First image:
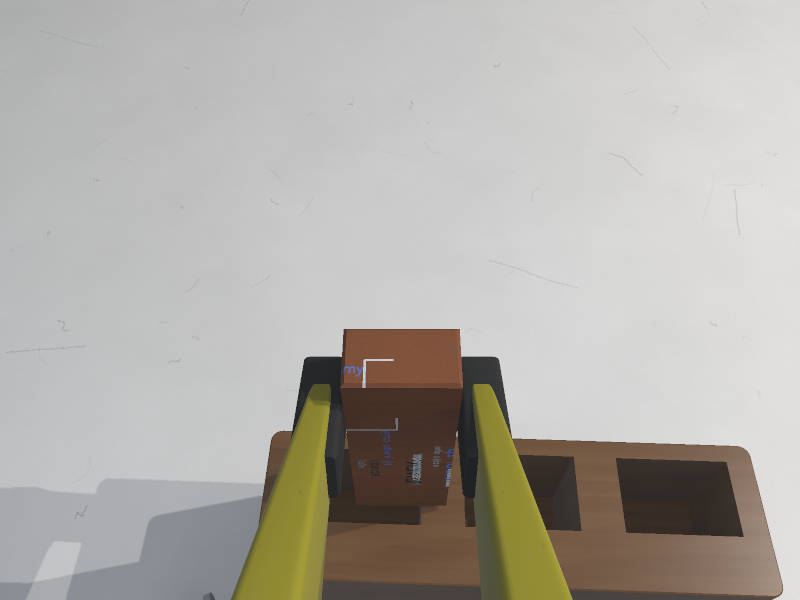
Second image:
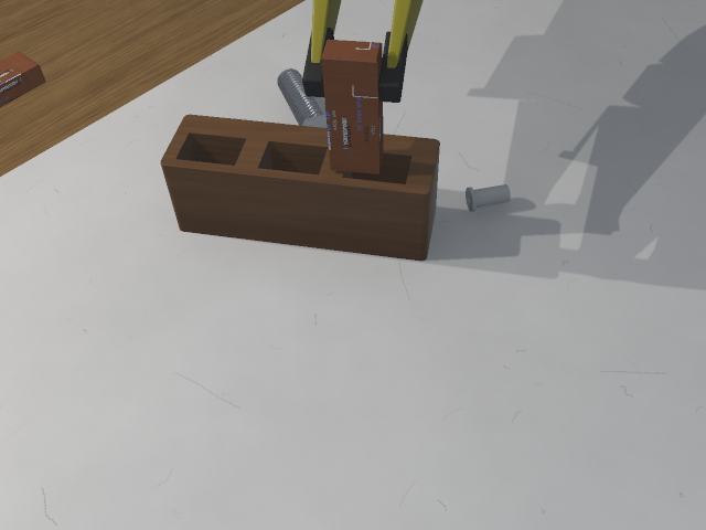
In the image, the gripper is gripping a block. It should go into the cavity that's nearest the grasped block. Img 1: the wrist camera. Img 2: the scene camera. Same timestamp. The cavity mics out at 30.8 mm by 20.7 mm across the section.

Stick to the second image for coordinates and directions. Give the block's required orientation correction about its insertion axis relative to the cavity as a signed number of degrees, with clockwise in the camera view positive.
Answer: 2°

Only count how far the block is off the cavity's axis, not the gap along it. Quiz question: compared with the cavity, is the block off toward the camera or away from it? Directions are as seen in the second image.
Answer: Away from it

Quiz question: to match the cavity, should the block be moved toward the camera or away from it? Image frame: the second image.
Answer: Toward it

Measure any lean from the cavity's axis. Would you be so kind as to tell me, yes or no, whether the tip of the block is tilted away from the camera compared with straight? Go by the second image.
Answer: Yes

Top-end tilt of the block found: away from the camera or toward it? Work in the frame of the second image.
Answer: The top end is tilted 2° toward the camera.

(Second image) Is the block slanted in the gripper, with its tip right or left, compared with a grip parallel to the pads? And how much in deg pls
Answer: 0°

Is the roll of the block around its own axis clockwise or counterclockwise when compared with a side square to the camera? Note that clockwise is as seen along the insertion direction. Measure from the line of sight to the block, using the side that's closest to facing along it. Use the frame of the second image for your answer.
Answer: clockwise

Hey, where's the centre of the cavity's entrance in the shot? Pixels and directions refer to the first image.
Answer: (365, 485)

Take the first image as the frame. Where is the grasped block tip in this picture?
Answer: (401, 481)

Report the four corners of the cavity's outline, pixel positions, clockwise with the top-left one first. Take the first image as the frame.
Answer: (313, 447), (422, 451), (420, 525), (305, 521)

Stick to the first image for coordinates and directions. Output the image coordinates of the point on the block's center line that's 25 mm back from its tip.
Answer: (401, 442)

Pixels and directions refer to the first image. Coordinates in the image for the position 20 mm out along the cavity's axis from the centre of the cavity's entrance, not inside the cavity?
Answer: (362, 457)

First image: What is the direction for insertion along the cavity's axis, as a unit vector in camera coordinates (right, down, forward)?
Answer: [0.00, 0.56, 0.83]

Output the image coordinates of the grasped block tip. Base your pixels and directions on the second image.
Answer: (357, 163)

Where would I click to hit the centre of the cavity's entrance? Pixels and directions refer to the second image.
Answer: (377, 166)

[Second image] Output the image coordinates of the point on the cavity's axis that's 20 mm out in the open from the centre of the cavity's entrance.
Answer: (377, 134)

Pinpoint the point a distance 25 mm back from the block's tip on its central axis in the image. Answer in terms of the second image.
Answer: (355, 123)

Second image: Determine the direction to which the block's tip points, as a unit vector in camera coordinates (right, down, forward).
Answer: [0.04, 0.63, 0.78]

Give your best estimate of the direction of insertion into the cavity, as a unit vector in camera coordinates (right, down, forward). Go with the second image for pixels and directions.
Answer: [0.03, 0.65, 0.76]

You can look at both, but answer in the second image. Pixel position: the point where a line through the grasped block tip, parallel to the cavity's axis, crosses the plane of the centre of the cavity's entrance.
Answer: (357, 165)

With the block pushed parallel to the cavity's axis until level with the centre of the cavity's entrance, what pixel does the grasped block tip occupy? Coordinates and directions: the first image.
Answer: (401, 483)

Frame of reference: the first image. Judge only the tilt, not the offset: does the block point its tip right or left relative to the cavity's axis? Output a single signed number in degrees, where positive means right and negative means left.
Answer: 0
